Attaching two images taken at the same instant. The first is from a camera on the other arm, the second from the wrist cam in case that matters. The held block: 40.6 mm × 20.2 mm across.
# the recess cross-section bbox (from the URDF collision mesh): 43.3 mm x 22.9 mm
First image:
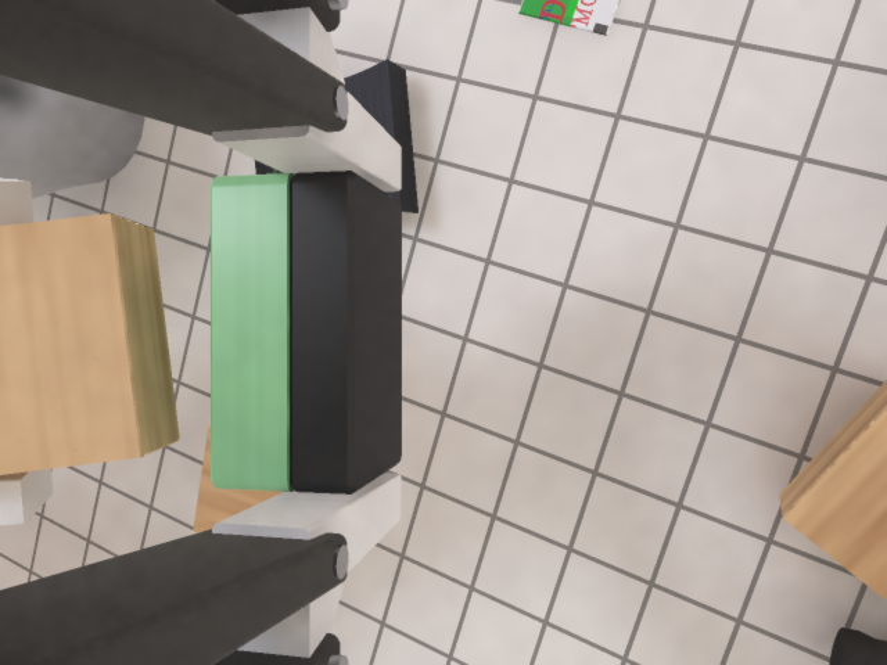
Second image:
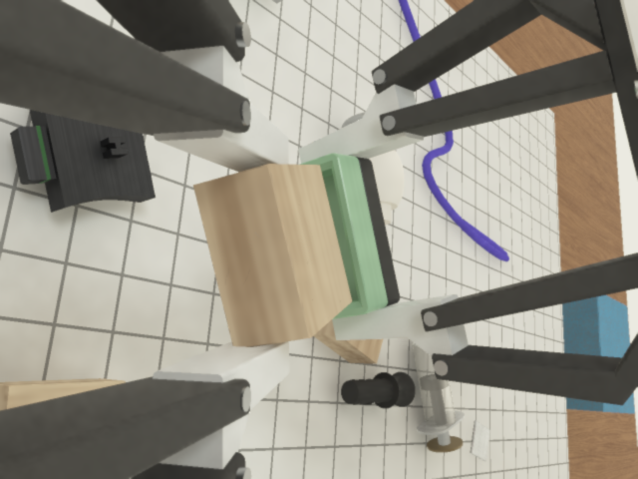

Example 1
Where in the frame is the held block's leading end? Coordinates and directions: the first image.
(148, 335)

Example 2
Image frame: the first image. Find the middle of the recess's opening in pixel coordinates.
(251, 332)

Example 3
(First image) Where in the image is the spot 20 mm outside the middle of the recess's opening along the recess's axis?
(153, 332)

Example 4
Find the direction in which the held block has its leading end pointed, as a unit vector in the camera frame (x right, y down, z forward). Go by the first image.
[0.99, -0.12, 0.03]

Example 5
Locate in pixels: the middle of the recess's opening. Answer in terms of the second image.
(312, 241)

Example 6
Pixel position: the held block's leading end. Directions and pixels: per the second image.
(304, 240)

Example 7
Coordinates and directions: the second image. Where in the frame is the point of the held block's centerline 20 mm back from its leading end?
(279, 249)

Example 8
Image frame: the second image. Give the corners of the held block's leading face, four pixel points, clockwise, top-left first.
(258, 181), (320, 164), (352, 301), (289, 312)

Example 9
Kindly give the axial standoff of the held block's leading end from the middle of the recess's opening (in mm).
16

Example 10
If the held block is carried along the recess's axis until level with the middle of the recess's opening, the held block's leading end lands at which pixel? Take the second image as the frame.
(332, 238)

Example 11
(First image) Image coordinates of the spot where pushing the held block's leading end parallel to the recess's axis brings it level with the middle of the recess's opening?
(232, 335)

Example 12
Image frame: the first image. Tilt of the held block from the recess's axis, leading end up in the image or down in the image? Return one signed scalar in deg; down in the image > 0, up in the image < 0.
-6.9

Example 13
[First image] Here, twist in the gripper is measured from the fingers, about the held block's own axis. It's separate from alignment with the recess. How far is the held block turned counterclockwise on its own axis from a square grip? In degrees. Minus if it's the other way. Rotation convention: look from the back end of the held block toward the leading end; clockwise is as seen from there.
11.2

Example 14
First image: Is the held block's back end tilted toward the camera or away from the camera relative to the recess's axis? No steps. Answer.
toward

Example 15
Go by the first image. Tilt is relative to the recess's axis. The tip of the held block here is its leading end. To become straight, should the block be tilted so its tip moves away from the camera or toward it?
It should be tilted so its tip moves toward the camera.

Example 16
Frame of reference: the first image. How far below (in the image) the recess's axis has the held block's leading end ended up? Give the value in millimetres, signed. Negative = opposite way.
0

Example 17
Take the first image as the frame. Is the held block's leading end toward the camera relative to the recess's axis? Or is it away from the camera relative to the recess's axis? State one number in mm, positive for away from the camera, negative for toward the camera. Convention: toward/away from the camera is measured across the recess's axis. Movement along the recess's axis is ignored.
-8

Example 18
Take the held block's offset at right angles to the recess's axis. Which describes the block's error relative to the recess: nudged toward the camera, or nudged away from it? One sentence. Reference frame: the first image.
It's nudged toward the camera.

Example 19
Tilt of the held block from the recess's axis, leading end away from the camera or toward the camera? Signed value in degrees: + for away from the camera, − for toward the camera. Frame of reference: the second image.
13.7
